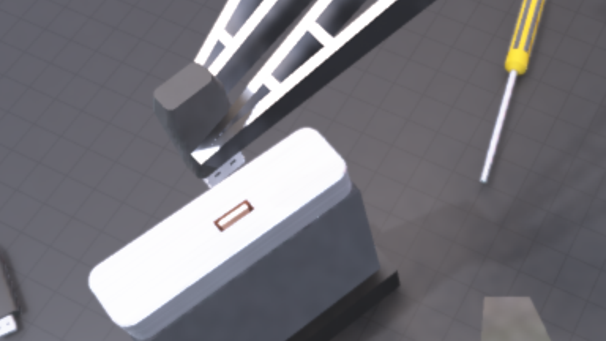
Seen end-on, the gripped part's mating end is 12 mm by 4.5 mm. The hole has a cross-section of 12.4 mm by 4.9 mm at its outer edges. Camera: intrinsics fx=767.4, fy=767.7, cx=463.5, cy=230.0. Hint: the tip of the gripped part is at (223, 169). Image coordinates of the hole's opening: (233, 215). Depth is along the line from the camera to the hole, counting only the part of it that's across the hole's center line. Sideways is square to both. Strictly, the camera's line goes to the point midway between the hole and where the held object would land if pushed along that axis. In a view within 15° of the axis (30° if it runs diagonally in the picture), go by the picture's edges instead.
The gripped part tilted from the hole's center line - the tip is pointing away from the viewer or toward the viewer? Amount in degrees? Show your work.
If it were straight, the gripped part would be seen about 34° from end-on
It's seen about 23° from end-on
Its back end leans 34 - 23 = 11° toward the viewer, so its tip points away from the viewer
So: 11° away
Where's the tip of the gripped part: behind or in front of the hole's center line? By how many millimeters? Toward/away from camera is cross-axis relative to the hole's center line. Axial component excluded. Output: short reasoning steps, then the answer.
Tip at (223, 169), hole at (233, 215)
Gap along the axis ≈ 22.8 mm
Pushed straight in, it lands at (244, 206)
Its miss has a component of 2.7 px away from the viewer
Scale that way ≈ 2.85 px/mm
Offset = 2.7 / 2.85 = 0.9 mm
So: 0.9 mm behind
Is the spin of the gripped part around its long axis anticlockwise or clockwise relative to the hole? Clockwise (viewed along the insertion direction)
anticlockwise
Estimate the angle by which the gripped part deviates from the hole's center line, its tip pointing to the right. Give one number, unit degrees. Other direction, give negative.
-1
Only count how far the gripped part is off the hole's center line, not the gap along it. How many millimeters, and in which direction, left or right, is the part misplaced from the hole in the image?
4.1 mm, right
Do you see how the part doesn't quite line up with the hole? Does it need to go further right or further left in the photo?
It needs to go further left.
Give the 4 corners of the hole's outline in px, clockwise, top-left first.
(212, 222), (246, 198), (255, 209), (221, 233)
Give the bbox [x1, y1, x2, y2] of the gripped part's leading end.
[200, 150, 245, 189]
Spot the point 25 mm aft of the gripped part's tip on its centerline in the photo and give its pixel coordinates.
(206, 134)
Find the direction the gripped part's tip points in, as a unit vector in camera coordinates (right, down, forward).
[-0.13, 0.28, 0.95]
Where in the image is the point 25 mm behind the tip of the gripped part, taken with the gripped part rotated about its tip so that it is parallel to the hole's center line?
(194, 120)
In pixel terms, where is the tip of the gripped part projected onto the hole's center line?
(211, 179)
